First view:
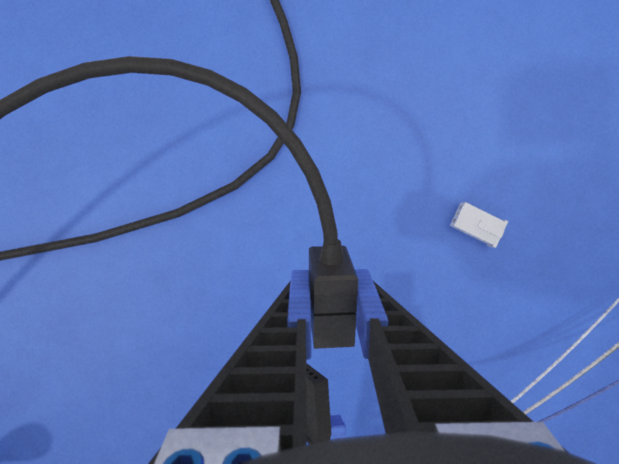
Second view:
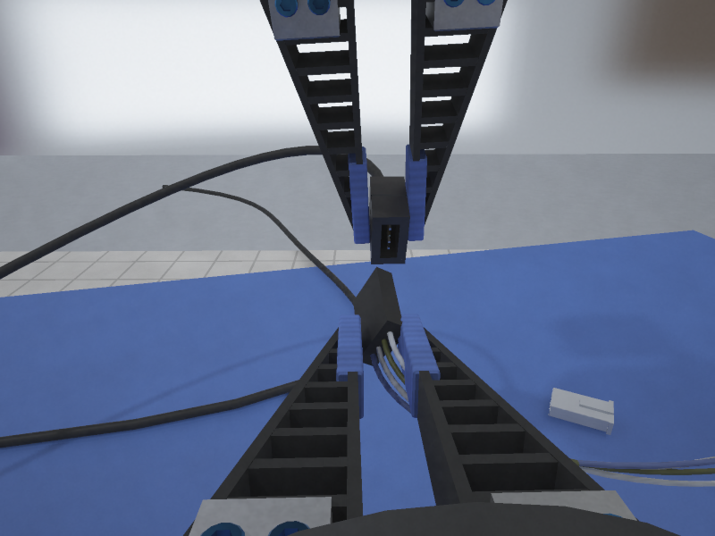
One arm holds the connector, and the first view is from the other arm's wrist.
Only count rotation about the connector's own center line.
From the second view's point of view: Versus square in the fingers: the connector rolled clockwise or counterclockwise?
clockwise
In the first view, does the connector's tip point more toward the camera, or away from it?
toward
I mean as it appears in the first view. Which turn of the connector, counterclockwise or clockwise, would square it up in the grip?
clockwise
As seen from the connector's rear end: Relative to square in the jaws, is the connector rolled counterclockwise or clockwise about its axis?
clockwise
